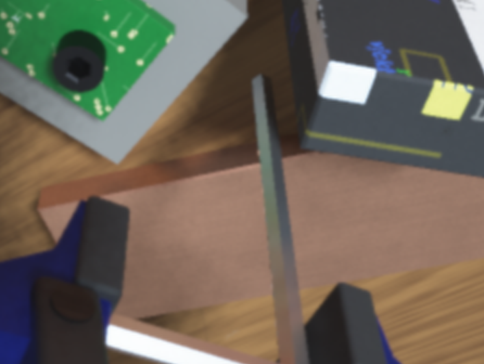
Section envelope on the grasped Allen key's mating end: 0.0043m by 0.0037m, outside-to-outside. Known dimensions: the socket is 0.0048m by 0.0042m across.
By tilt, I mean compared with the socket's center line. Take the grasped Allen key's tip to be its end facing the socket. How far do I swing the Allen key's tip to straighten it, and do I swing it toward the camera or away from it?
2.5°, toward the camera

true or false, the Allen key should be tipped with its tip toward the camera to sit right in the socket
true

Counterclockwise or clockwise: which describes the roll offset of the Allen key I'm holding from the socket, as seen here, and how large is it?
Counterclockwise, 14.2°.

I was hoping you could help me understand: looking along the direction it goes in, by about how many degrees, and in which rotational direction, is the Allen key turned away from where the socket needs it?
14.2° counterclockwise

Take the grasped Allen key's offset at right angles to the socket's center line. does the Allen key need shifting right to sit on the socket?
no

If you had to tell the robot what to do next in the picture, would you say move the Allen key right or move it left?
I'd say move it left.

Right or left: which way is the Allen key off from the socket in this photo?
It's off to the right.
